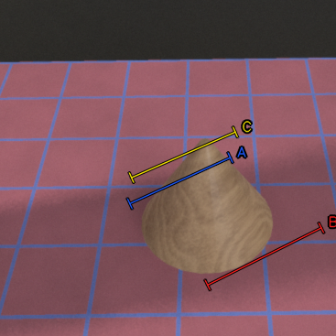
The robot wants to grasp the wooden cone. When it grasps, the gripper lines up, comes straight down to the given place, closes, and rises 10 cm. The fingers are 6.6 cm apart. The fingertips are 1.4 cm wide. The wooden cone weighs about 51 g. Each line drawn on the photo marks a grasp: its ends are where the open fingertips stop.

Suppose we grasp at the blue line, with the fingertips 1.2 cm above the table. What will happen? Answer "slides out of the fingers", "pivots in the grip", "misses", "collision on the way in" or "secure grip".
slides out of the fingers
